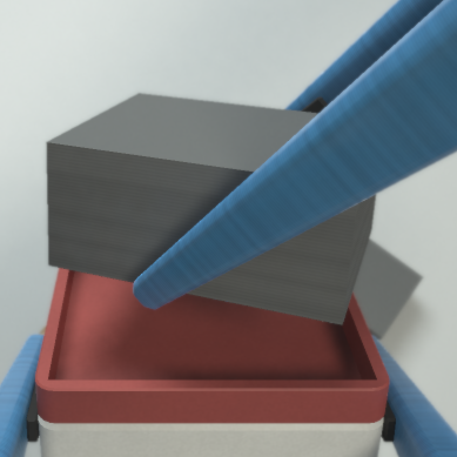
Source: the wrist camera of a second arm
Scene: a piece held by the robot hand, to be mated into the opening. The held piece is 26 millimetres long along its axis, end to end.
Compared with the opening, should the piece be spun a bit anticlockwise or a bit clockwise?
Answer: anticlockwise

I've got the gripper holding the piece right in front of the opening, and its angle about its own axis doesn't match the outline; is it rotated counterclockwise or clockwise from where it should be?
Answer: It's rotated 21° clockwise from where it should be.

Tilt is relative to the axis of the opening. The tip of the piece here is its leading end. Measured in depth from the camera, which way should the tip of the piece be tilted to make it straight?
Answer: Away from the camera

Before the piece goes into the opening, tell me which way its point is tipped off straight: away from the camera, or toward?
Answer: Toward

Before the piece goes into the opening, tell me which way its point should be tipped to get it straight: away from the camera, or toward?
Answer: Away

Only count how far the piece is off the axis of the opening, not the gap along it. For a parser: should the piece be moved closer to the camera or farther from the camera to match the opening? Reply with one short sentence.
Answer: It should be moved closer to the camera.

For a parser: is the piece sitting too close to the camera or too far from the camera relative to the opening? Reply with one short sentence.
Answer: It is too far from the camera.

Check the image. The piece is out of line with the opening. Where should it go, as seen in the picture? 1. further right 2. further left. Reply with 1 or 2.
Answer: 2

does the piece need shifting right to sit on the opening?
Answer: no

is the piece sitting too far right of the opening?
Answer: yes
